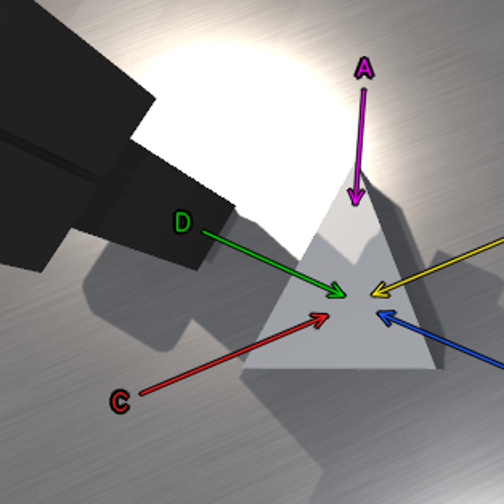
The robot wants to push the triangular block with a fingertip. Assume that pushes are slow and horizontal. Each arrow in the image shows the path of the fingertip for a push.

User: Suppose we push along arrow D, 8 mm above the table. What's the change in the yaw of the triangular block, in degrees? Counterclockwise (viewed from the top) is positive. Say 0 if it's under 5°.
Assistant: 0
